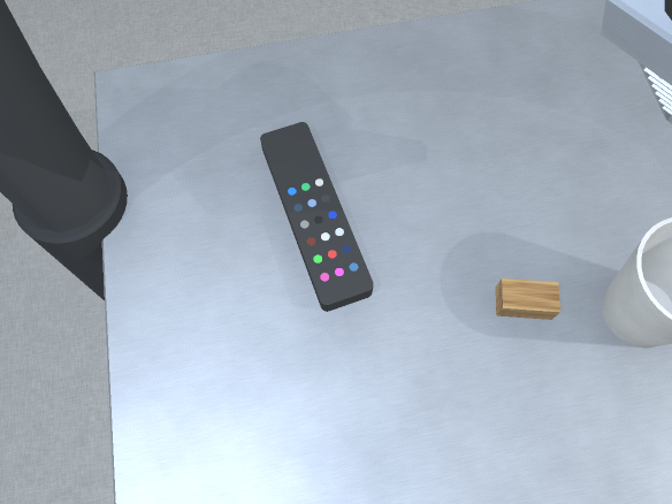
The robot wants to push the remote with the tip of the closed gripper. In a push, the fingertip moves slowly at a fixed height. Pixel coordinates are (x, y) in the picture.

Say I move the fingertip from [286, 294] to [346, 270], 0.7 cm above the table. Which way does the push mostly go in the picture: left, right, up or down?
right

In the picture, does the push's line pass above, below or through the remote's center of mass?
Below it

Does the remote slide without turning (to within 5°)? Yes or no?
No
